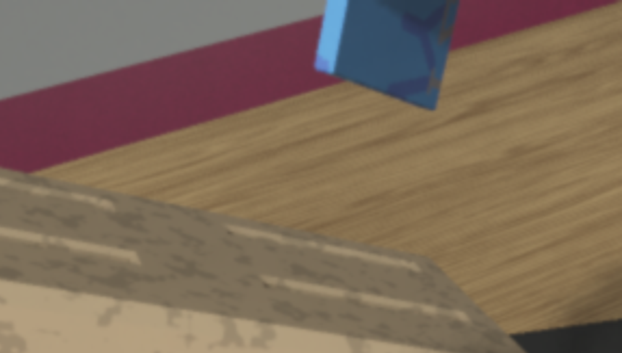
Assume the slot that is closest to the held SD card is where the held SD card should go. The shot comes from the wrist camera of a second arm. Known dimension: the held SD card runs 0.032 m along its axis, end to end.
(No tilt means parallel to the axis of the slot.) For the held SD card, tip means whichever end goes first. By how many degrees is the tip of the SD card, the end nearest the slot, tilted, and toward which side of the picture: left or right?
4° to the right
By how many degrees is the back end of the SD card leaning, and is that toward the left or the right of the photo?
4°, toward the left.
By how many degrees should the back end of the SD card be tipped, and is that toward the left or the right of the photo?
4°, toward the right.
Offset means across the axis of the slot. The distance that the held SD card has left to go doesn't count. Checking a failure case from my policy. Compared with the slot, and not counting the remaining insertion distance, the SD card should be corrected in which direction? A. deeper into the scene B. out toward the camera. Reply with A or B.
B
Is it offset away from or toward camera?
Away
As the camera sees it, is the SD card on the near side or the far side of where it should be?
the far side
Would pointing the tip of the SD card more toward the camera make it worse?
Yes
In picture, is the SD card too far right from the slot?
No
